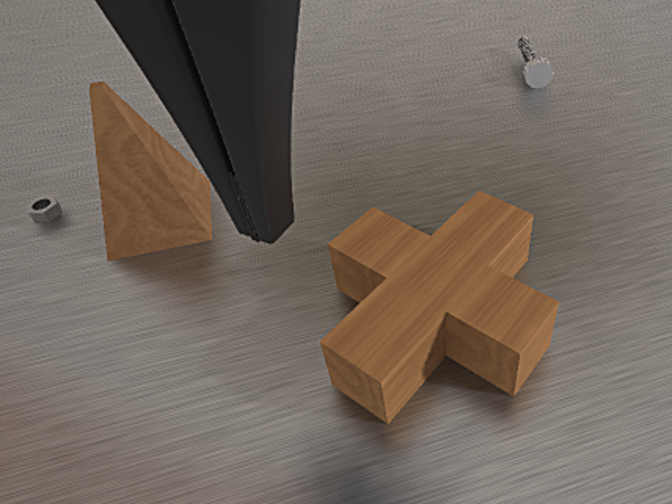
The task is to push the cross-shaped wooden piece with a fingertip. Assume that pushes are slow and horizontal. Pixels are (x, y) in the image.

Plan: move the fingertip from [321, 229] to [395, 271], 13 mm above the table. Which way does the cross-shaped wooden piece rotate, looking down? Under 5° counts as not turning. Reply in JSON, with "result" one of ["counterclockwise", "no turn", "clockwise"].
{"result": "no turn"}
